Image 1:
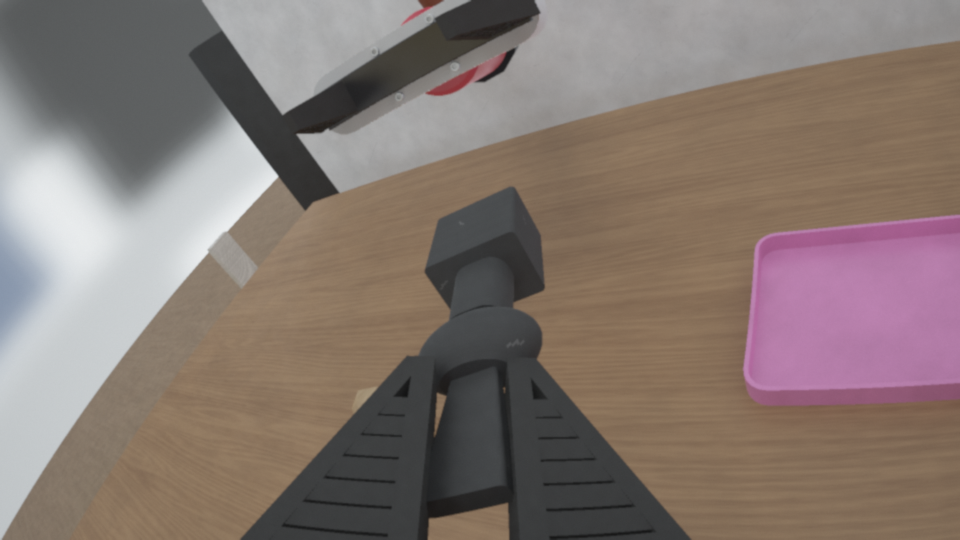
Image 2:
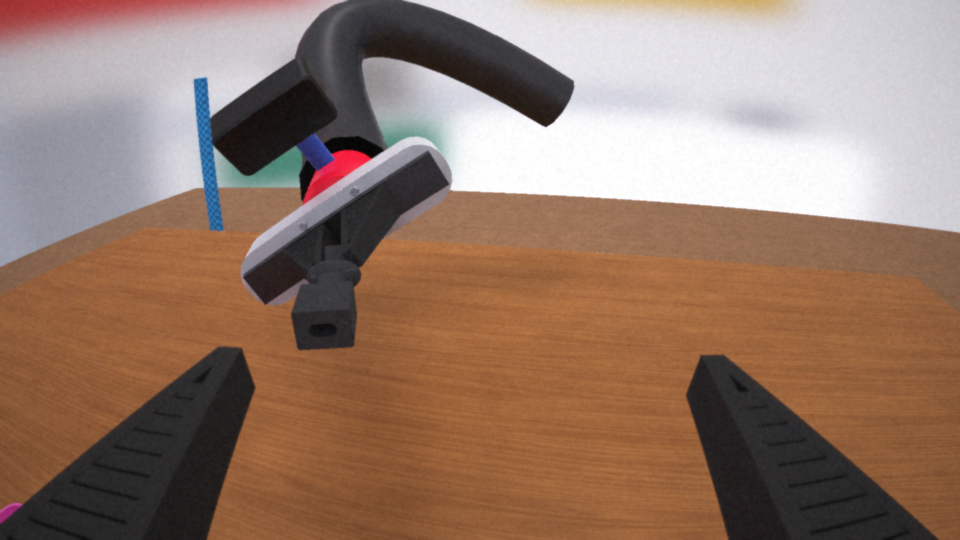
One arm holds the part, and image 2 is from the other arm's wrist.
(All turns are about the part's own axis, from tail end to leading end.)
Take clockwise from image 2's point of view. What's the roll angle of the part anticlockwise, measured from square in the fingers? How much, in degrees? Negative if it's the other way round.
-29
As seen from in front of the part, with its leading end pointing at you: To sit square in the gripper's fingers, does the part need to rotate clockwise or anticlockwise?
Anticlockwise
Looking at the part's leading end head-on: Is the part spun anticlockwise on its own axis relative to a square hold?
No
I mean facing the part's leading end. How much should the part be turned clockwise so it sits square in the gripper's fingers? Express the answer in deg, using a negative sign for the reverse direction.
-29
